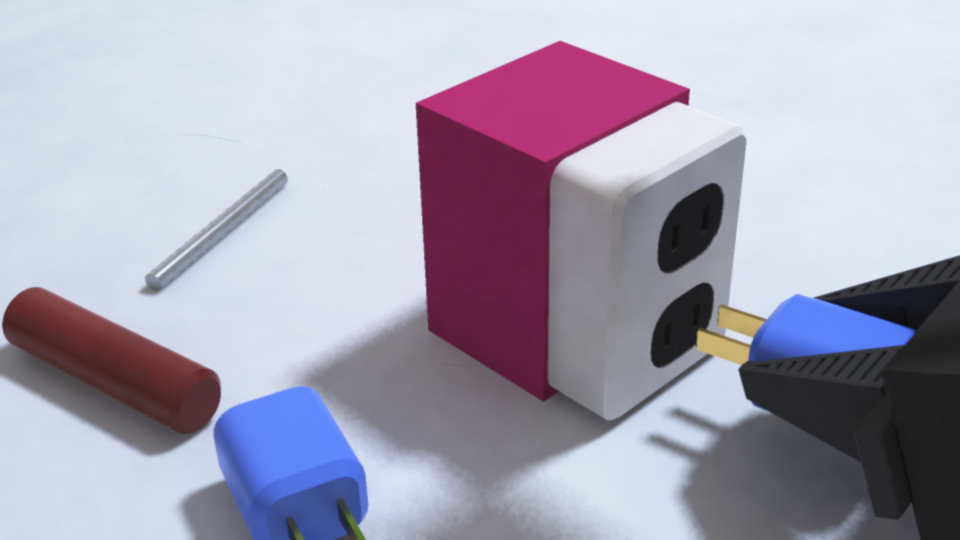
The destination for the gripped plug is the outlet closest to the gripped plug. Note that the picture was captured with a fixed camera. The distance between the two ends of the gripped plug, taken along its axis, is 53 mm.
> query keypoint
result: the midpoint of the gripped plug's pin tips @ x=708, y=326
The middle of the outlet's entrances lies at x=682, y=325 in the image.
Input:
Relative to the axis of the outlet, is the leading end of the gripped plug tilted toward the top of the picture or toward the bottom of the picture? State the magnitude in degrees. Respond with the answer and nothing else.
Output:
8 degrees down
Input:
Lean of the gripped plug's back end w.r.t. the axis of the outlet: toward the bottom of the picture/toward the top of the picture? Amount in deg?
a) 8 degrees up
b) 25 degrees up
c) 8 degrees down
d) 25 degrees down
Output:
a
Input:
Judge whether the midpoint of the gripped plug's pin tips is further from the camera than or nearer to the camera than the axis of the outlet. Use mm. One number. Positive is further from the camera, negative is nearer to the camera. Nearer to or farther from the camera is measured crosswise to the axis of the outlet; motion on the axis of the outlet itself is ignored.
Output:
-5.1
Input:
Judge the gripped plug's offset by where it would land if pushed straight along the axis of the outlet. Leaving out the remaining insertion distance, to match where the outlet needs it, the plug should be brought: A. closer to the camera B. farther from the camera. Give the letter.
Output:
B
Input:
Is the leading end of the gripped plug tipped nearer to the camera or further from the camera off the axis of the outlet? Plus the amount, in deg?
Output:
7 degrees nearer
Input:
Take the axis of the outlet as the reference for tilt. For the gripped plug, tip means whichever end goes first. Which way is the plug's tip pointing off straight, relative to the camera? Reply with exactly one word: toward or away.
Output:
toward
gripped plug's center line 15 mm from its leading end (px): x=760, y=344
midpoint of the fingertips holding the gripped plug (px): x=778, y=346
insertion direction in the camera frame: [-0.70, -0.39, 0.61]
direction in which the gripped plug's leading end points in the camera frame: [-0.82, -0.29, 0.50]
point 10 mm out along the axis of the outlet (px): x=712, y=340
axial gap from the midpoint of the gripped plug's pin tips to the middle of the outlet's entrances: 9.5 mm
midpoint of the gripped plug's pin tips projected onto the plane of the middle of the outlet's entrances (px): x=679, y=311
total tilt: 11 degrees
